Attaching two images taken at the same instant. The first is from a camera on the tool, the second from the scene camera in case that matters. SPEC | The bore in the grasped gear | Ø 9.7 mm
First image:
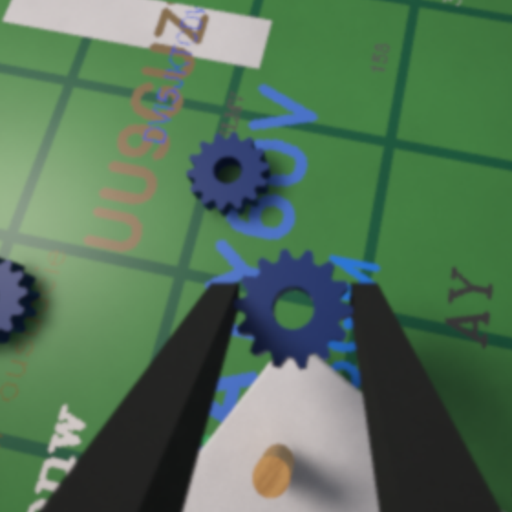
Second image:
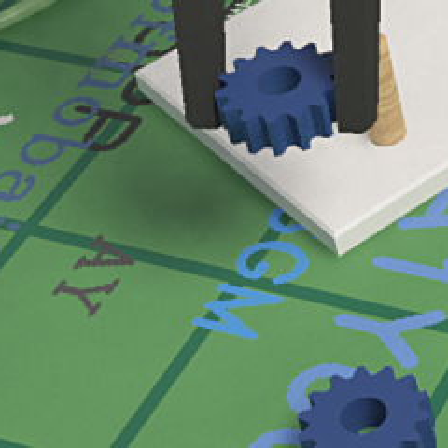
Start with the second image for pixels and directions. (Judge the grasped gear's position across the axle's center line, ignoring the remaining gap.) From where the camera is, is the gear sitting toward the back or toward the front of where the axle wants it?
front
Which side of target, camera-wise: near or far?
Near.
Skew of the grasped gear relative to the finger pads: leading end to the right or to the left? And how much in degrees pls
Left, 1 degree
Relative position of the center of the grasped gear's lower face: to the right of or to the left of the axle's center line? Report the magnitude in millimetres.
Left, 20.7 mm
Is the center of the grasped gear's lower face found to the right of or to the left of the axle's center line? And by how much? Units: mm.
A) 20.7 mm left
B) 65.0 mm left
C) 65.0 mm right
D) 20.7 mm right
A
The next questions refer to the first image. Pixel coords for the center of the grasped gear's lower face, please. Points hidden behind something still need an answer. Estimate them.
[294, 311]
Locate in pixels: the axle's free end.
[271, 477]
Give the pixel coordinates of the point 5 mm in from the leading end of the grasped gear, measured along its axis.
[293, 308]
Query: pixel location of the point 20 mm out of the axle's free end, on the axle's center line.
[263, 493]
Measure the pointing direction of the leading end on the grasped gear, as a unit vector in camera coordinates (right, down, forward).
[0.02, 0.33, 0.95]
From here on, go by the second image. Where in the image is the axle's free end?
[367, 43]
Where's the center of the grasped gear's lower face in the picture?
[286, 113]
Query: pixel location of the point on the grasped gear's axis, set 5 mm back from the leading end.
[282, 95]
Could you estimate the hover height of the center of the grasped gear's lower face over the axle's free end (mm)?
10.8 mm
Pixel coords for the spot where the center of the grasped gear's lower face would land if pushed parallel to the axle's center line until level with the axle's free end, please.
[296, 152]
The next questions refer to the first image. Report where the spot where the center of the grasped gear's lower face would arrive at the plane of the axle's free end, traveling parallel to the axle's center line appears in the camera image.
[296, 315]
